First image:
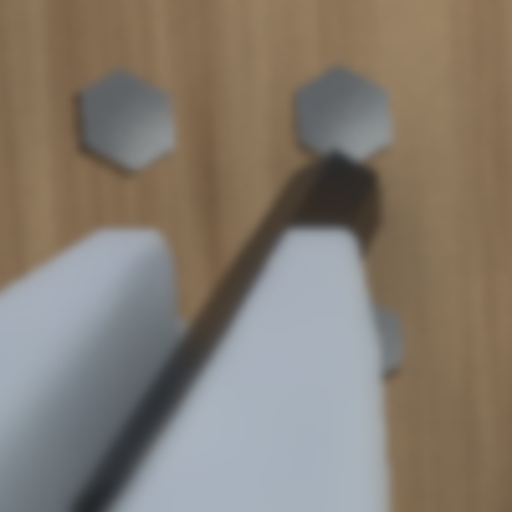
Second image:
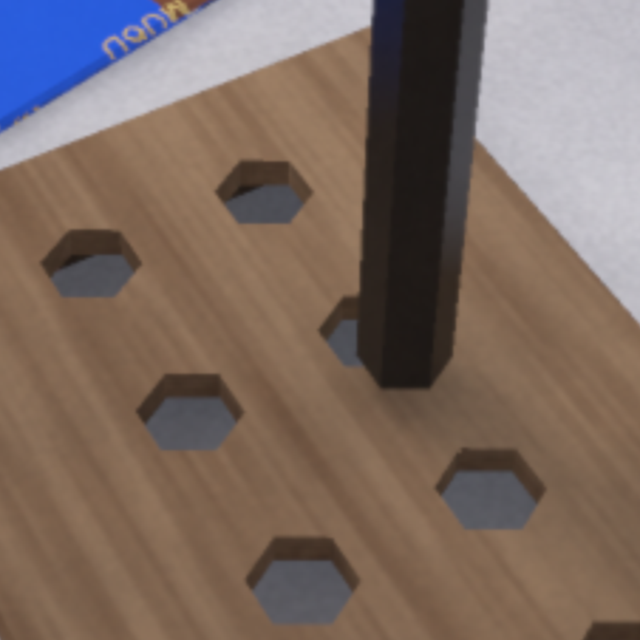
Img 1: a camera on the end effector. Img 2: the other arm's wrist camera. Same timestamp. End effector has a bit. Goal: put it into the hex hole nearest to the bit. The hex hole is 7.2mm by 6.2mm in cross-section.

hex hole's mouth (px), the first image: [341, 119]
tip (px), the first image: [337, 196]
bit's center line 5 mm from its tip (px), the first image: [327, 213]
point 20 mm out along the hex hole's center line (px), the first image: [298, 185]
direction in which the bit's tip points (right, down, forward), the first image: [0.00, -0.28, 0.96]
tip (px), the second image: [404, 359]
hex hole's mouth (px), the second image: [370, 331]
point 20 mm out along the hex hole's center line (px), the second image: [381, 123]
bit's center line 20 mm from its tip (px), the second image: [419, 148]
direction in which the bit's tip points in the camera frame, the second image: [-0.01, 0.67, 0.74]
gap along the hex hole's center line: 2.0 mm
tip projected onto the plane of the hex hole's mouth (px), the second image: [402, 378]
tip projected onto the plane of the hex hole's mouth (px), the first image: [341, 189]
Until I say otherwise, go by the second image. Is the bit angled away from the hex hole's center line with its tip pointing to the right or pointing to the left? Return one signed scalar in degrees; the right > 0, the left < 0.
0
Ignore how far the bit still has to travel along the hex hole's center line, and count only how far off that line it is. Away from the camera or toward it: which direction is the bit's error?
Toward the camera.
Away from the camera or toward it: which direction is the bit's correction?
Away from the camera.
